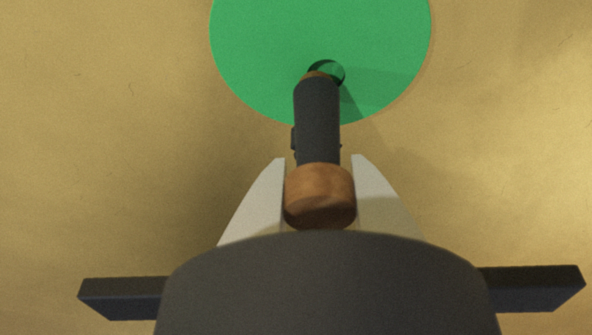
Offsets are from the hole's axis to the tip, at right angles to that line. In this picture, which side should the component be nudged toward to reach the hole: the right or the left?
It should be nudged toward the right.
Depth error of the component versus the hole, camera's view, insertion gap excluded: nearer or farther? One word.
farther
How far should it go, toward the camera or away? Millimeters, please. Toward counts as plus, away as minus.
+2 mm
